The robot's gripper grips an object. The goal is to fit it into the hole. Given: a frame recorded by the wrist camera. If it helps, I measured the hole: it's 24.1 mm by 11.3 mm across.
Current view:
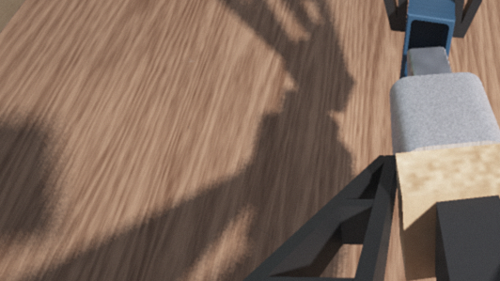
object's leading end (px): (425, 80)
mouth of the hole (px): (425, 57)
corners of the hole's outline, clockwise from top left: (411, 19), (449, 24), (437, 92), (402, 87)
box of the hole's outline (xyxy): [402, 19, 449, 92]
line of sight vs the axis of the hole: 30 deg
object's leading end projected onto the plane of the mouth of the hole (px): (426, 66)

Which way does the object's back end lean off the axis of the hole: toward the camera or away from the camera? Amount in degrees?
1 deg away

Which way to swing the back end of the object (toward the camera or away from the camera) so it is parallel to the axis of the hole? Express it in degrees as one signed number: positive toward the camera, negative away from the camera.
1

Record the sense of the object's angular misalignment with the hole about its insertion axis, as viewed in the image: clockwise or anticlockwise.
anticlockwise

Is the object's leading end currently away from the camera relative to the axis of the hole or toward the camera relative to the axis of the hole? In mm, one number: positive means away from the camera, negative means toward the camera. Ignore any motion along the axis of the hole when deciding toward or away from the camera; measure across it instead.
3.1

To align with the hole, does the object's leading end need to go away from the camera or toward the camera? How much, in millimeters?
3.1 mm toward

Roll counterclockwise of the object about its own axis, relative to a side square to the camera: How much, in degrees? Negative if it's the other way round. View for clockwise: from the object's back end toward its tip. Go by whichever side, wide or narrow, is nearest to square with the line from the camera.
-12

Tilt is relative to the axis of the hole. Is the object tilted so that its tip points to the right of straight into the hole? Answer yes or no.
no
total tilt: 10 deg
